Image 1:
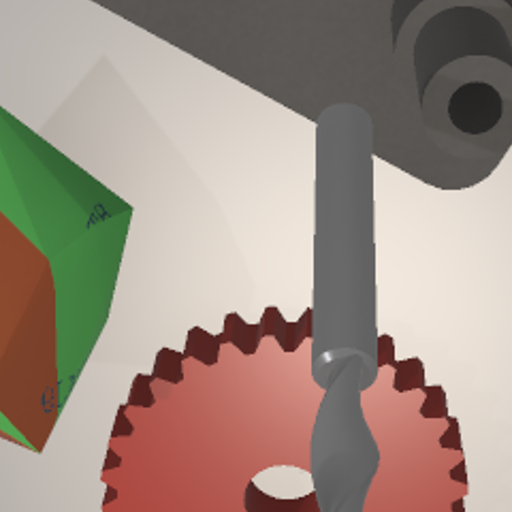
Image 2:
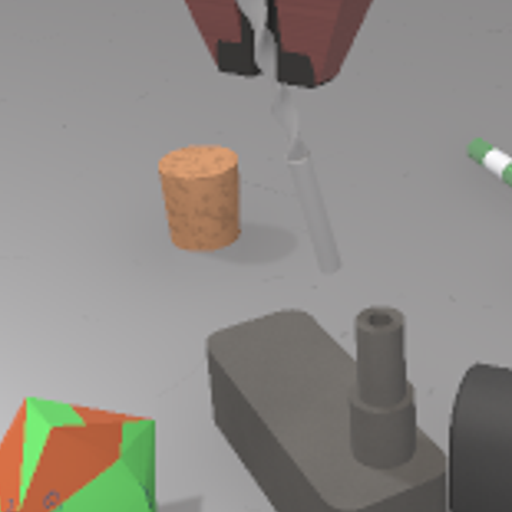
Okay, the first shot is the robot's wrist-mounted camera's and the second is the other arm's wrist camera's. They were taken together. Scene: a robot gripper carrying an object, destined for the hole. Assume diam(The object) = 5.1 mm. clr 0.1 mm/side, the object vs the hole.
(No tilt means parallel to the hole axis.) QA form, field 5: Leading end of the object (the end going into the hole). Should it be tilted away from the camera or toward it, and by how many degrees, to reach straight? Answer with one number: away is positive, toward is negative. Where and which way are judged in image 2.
-15°
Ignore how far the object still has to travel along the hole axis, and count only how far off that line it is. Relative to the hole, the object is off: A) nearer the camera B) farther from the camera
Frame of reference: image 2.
B
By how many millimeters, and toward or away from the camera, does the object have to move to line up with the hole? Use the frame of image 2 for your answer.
8.0 mm toward the camera.
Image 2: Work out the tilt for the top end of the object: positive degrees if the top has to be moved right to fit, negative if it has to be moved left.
+9°
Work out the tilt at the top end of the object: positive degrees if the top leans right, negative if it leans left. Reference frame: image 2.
-9°
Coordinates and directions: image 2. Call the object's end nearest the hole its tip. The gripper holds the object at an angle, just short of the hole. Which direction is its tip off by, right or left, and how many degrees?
Right, 9 degrees
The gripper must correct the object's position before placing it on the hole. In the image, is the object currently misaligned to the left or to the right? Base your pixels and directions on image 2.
To the left
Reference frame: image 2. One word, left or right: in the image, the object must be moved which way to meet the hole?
right
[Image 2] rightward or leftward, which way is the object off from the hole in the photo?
leftward
